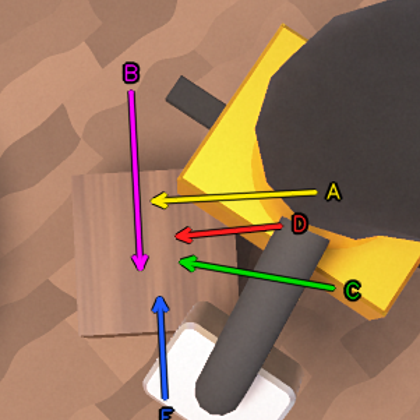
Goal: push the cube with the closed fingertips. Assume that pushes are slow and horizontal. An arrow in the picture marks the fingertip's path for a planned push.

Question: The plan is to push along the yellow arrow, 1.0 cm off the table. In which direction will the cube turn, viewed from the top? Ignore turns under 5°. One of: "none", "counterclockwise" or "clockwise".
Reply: counterclockwise
